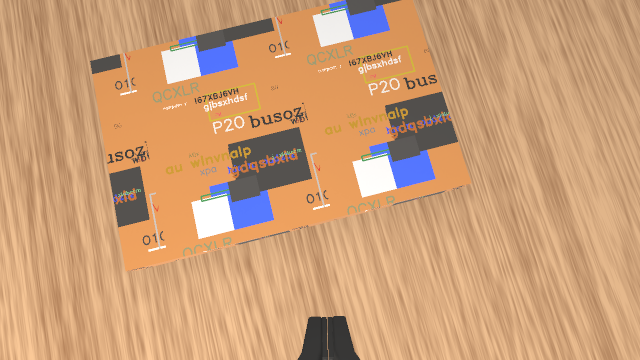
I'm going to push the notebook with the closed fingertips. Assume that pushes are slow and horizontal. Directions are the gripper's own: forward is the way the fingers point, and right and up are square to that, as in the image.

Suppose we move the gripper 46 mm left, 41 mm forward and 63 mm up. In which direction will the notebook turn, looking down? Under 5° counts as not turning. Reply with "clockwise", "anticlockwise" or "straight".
clockwise

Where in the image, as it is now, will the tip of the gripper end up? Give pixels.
[207, 142]

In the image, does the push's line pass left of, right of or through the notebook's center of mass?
Left of it
